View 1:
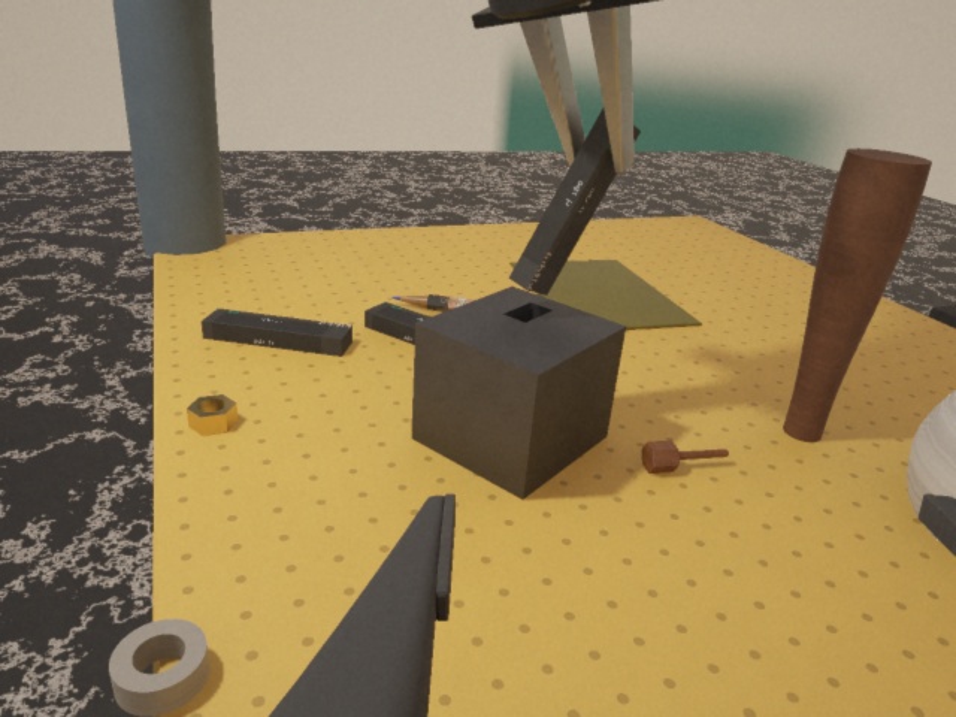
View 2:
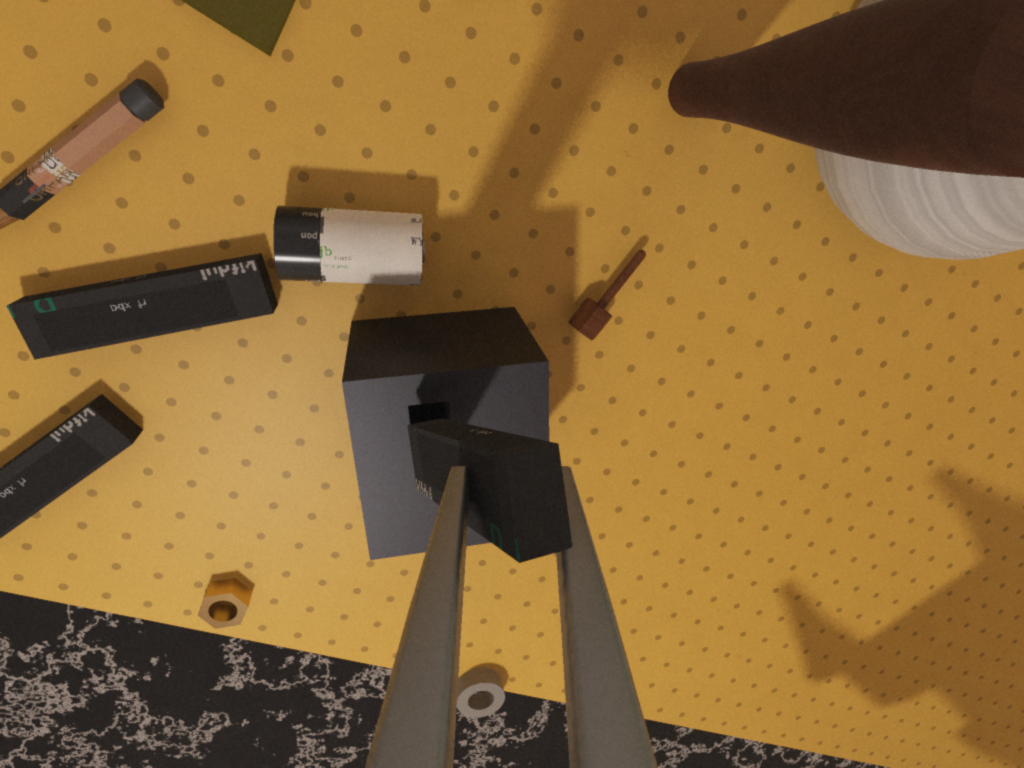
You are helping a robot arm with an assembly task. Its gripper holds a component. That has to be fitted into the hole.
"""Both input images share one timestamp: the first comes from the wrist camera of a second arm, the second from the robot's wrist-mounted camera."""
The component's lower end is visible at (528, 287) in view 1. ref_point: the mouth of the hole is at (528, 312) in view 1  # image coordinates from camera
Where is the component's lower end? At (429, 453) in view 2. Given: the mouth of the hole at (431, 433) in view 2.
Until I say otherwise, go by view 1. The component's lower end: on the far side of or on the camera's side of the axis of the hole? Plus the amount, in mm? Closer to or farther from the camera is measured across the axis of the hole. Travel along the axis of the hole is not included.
0.5 mm to the far side
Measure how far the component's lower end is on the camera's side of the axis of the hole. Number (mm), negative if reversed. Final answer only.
-0.5
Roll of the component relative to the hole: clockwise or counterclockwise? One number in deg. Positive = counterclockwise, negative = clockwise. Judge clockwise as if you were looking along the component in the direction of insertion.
0.0
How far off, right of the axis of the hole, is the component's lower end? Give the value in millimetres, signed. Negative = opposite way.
-1.4
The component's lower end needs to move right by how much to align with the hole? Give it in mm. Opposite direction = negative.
1.4
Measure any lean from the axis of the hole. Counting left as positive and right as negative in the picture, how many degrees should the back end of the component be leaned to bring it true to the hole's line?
23.1°
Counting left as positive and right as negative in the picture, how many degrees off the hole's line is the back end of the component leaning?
-23.1°
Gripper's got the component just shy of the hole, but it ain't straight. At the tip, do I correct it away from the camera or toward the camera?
Away
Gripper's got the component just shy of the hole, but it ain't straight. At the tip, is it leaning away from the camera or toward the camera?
Toward
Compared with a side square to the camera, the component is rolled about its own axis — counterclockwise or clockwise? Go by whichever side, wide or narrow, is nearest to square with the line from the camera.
clockwise
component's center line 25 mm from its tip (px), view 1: (554, 239)
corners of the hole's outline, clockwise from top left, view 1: (502, 314), (530, 302), (553, 310), (525, 323)
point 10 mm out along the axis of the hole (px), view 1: (530, 292)
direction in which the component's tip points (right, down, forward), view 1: [-0.48, 0.85, 0.24]
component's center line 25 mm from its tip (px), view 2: (451, 463)
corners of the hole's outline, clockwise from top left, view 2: (407, 405), (449, 401), (453, 460), (414, 464)
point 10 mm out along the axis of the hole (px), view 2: (433, 448)
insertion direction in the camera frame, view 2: [-0.18, -0.40, 0.90]
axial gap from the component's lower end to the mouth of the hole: 12.3 mm
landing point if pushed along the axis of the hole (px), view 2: (427, 434)
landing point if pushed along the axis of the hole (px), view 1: (525, 311)
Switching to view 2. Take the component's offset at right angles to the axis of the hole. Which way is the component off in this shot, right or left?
It's off to the left.
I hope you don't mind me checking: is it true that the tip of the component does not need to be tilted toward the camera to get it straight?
No
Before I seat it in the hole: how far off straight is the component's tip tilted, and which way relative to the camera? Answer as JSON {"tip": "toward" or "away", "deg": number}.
{"tip": "away", "deg": 22.4}
